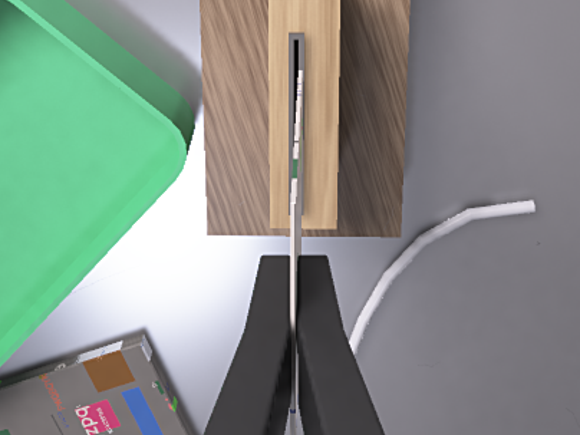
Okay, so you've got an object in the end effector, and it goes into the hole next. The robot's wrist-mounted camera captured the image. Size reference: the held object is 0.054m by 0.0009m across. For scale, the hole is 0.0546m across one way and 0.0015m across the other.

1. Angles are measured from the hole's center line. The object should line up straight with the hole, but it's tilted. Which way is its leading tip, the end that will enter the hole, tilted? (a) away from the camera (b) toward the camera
a

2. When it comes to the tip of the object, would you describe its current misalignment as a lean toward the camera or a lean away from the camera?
Away

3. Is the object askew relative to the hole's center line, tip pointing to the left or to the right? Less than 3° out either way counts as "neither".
neither

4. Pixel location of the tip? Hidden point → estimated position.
(300, 168)

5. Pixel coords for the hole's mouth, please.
(296, 127)

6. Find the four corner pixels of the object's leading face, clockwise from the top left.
(298, 75), (302, 75), (301, 257), (298, 257)

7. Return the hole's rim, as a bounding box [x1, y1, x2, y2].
[293, 42, 298, 208]

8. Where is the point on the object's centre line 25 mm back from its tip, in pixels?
(298, 206)

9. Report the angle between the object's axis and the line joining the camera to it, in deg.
21

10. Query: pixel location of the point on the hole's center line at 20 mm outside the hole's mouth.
(295, 156)

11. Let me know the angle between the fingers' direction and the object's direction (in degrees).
5

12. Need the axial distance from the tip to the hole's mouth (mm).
28.9

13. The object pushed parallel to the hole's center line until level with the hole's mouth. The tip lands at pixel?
(301, 124)
